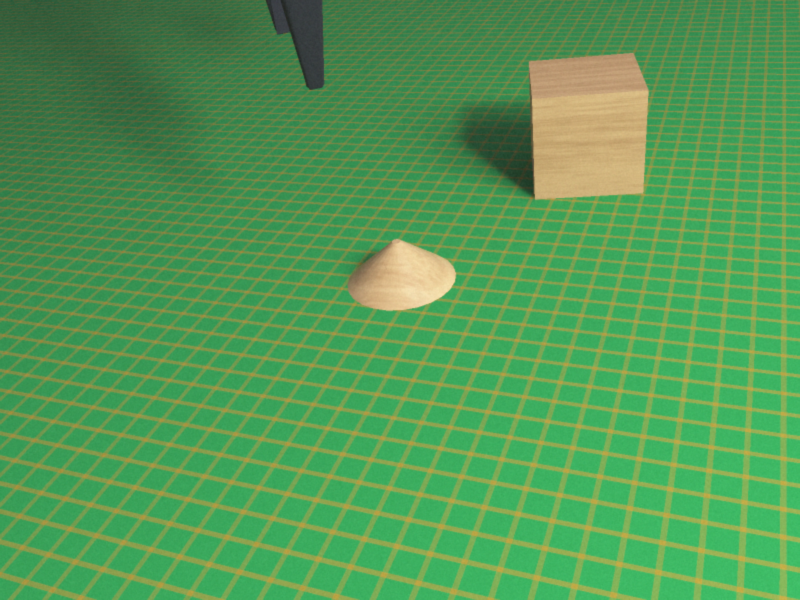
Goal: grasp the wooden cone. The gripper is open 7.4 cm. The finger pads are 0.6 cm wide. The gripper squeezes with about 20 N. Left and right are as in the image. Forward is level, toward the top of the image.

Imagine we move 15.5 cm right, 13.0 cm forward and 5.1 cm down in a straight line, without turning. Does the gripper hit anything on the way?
No
